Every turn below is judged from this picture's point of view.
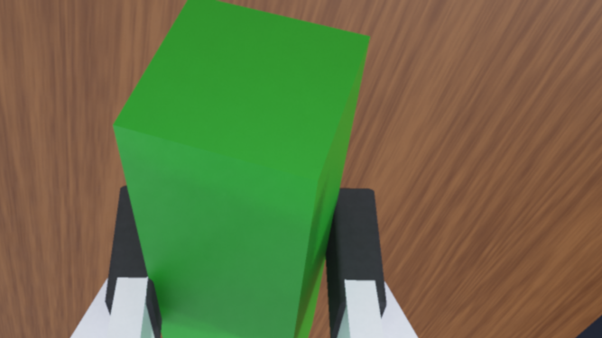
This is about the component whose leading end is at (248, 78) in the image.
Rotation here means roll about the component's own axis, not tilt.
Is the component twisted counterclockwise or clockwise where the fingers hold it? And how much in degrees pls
clockwise, 18 degrees
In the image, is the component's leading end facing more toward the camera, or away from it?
toward
